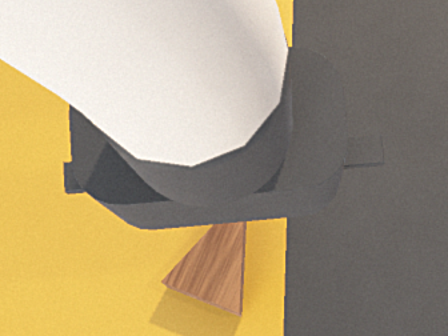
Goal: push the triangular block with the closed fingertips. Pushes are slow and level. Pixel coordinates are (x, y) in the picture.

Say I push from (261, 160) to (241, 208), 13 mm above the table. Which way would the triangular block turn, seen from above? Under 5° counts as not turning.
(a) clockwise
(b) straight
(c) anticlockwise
b
